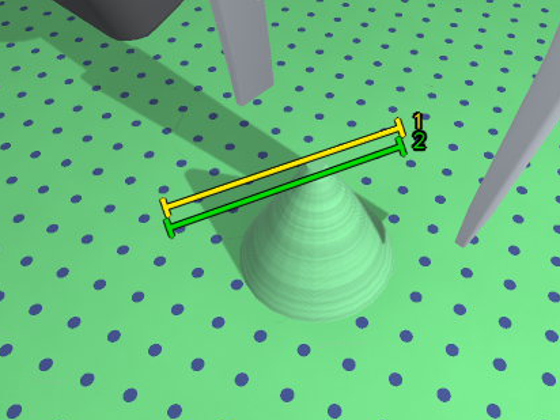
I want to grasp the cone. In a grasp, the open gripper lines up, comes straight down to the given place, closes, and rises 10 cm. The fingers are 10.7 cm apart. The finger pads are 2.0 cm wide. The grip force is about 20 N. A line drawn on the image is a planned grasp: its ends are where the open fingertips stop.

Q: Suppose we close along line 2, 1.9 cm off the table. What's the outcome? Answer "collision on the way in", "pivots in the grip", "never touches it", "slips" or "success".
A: slips
